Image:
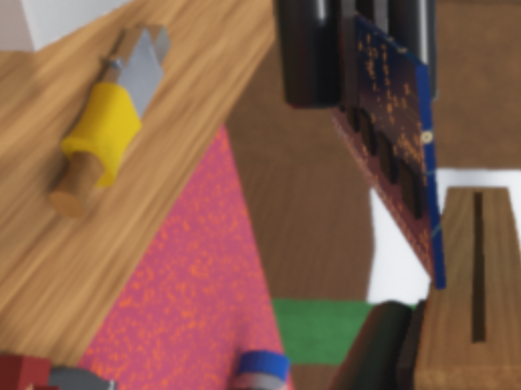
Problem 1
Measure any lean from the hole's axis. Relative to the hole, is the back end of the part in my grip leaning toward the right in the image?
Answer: No

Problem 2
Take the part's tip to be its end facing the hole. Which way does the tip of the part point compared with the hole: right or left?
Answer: Right

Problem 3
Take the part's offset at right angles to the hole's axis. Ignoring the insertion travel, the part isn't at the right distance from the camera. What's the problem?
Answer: It's too far from the camera.

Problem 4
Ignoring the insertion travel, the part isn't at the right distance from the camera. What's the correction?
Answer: Bring it closer to the camera.

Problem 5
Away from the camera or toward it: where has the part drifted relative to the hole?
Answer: Away from it

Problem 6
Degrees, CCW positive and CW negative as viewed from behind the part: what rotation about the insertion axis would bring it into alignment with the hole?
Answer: -20.1°

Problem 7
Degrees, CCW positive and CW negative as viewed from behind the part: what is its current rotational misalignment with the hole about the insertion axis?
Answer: 20.1°

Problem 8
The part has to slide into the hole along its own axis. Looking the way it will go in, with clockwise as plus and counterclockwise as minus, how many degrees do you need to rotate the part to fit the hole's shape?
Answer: +20.1°

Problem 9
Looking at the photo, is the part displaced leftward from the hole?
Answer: Yes

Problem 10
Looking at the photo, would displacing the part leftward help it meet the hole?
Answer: No

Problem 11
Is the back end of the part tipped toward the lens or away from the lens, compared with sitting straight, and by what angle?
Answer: Toward the lens, 10.1°

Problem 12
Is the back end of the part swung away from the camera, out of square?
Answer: No
